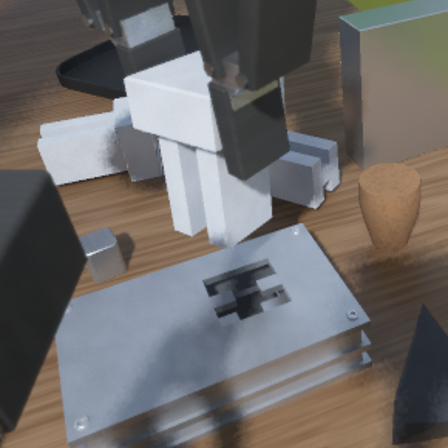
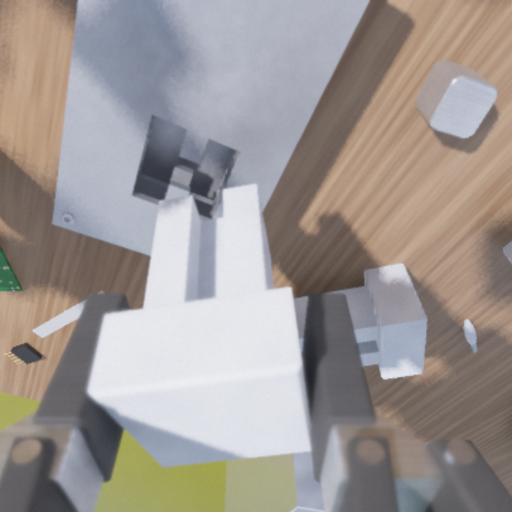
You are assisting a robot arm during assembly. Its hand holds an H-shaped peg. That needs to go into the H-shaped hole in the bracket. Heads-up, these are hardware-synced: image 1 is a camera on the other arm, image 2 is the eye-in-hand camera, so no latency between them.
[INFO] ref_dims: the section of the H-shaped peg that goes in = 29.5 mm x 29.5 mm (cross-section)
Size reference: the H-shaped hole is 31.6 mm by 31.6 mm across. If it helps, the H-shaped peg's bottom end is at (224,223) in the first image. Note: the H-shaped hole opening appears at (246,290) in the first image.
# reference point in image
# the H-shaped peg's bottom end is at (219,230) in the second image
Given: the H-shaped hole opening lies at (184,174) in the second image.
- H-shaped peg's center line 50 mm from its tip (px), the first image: (210,115)
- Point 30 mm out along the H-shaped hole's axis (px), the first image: (235,239)
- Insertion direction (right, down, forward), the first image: [0.05, 0.80, 0.60]
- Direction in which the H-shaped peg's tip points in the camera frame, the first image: [0.00, 0.86, 0.52]
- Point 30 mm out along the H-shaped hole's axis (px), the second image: (174,219)
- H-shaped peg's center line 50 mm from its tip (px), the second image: (218,360)
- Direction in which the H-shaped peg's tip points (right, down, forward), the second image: [-0.05, -0.78, 0.62]
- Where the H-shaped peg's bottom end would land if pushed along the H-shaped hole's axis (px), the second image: (222,187)
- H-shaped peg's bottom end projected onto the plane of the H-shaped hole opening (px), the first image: (234,271)

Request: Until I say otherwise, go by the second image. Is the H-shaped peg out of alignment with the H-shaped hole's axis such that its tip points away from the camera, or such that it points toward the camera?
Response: Toward

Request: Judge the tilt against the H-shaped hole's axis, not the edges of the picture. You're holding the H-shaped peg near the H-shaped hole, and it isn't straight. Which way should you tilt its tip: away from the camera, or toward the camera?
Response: away

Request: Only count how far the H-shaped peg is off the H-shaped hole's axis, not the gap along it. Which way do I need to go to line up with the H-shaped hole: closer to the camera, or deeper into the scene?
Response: Closer to the camera.

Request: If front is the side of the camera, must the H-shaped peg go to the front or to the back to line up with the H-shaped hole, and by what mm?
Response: To the front, 2.0 mm.

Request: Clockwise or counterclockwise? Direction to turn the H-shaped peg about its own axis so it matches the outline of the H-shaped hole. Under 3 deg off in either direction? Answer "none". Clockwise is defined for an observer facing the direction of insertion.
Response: Clockwise

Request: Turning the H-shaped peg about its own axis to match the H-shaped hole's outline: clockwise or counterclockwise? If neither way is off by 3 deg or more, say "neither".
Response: Clockwise

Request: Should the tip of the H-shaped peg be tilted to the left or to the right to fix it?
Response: The tip should be tilted to the right.

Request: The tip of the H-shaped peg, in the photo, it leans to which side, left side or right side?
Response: left

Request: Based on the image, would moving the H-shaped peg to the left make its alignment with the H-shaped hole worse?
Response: No

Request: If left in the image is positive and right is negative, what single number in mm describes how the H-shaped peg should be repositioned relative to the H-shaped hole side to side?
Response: +14.5 mm

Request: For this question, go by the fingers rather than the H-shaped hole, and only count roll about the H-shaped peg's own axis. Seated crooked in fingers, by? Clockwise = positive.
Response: -10°
